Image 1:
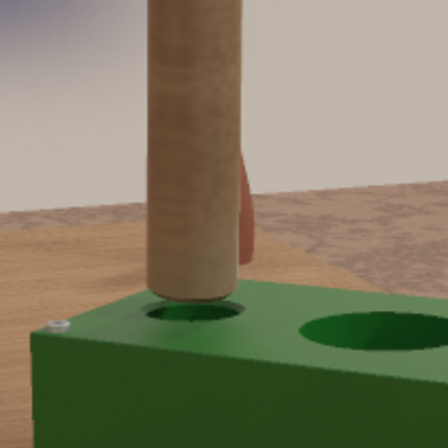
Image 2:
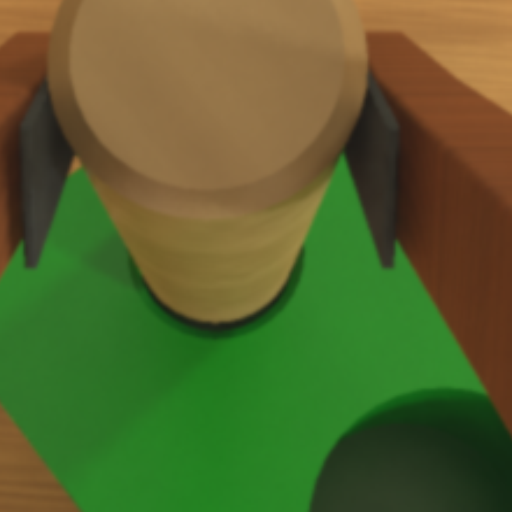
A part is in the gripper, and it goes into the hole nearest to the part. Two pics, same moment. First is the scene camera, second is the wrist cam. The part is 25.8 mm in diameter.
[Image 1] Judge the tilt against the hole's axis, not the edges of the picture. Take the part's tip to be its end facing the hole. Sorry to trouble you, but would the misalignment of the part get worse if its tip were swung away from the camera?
Yes
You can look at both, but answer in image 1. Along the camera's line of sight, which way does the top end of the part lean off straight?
Toward the camera
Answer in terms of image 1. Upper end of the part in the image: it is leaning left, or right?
right
